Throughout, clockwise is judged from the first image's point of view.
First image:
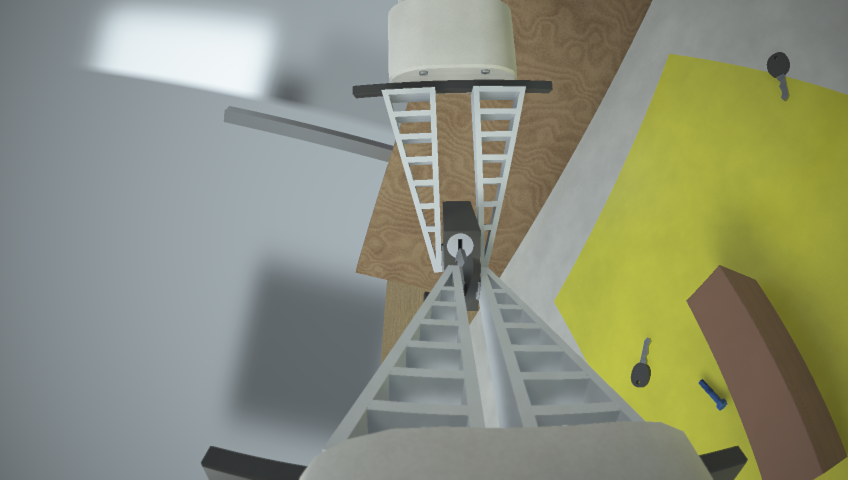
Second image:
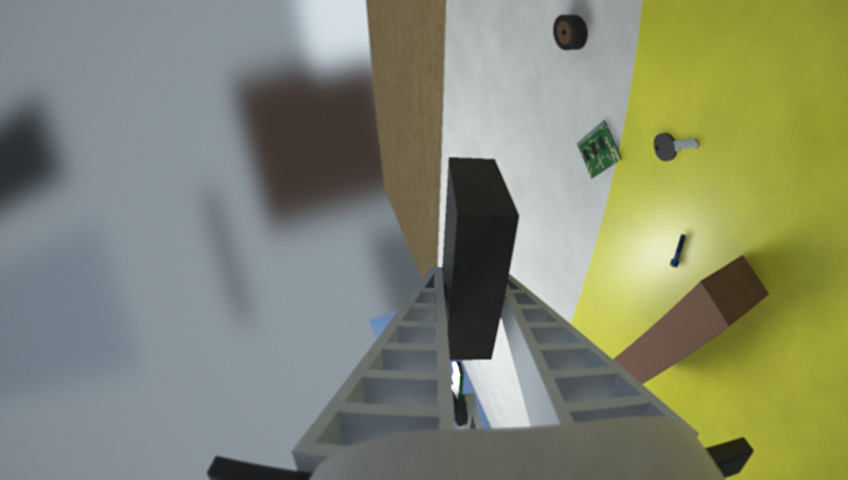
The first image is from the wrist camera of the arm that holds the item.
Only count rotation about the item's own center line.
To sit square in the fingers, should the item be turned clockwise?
No
